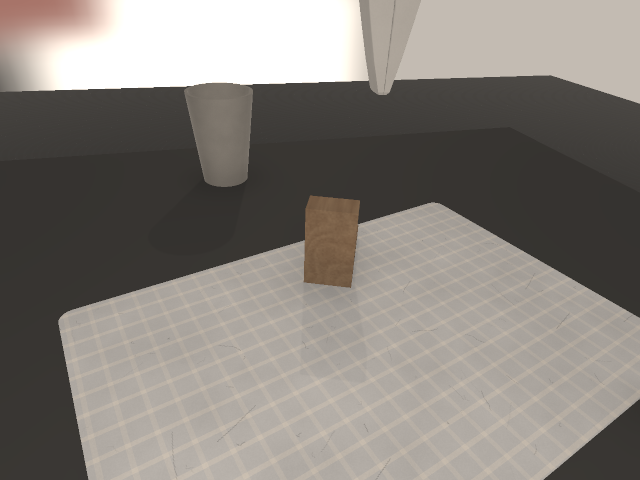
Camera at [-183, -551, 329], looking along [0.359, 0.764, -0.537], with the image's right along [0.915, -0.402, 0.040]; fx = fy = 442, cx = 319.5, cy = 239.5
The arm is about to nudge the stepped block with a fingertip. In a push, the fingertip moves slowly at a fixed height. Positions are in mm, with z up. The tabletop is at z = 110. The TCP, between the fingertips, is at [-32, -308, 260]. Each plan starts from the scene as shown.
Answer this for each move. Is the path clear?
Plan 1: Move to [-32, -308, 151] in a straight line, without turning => No
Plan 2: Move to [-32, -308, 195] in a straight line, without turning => Yes
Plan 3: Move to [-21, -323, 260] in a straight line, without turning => Yes
